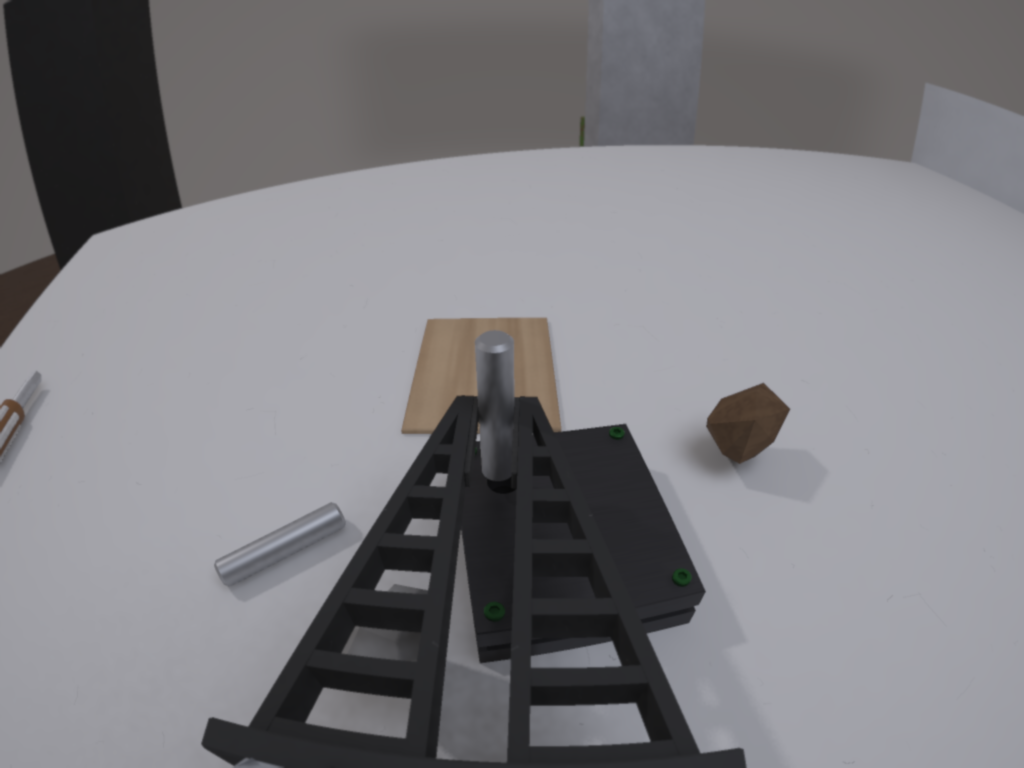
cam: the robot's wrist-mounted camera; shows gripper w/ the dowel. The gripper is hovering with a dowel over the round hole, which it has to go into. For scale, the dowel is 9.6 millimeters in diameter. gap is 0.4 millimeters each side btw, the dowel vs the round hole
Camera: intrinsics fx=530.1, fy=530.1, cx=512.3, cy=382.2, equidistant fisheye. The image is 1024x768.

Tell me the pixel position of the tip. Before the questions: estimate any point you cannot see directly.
(498, 471)

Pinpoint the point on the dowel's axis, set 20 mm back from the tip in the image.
(496, 420)

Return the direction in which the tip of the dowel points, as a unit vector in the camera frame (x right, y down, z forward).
[0.00, 0.80, 0.60]

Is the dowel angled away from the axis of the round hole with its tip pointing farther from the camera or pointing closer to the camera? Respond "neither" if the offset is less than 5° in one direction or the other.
neither

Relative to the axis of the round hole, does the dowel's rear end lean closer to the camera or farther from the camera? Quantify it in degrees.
0°

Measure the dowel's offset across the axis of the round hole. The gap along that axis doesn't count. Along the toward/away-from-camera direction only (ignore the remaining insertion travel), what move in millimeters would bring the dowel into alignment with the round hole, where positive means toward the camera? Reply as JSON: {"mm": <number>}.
{"mm": -1.9}

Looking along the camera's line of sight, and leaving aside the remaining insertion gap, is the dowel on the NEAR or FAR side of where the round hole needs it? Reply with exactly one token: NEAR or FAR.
NEAR

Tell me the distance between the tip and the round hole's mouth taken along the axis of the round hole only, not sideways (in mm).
6.3

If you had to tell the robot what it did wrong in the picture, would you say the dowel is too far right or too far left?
I'd say it's too far left.

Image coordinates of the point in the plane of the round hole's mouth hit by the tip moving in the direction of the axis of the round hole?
(498, 486)

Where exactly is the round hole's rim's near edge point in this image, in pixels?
(503, 493)

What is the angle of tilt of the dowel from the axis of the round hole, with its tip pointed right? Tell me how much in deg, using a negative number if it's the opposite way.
0
